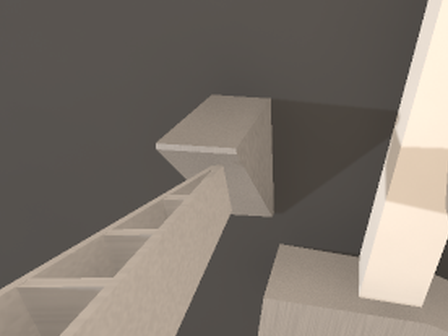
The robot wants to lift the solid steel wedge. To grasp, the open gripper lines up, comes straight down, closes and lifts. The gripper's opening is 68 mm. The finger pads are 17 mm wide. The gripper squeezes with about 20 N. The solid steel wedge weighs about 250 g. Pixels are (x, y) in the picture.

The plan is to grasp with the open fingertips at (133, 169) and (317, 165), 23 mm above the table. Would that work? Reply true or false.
true
